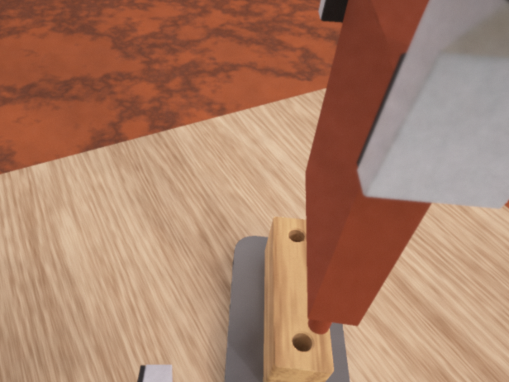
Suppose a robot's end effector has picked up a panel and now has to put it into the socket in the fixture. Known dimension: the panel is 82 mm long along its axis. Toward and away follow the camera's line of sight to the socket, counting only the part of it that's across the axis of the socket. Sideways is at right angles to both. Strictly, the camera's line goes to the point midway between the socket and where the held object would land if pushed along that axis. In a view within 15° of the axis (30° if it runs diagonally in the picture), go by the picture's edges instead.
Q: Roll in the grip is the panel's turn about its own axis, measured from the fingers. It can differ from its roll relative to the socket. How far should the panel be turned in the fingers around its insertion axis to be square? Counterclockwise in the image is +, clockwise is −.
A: 3°
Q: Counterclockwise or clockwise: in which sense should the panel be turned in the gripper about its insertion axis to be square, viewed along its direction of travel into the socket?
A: Counterclockwise
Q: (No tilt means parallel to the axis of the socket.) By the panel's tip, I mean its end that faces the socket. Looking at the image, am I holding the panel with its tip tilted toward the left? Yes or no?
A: No
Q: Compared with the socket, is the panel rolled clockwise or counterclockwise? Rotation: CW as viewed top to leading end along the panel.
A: clockwise
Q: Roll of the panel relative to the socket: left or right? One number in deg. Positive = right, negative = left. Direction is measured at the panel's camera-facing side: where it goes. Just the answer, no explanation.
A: -3
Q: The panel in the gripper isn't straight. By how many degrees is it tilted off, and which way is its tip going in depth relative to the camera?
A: 2°, tip toward the camera
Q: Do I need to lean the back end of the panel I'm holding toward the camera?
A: Yes.
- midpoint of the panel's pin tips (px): (315, 266)
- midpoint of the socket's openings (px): (299, 282)
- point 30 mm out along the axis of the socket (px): (320, 231)
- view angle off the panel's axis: 41°
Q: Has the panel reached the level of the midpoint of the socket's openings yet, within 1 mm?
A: no
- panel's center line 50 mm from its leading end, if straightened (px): (366, 153)
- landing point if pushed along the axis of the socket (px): (307, 284)
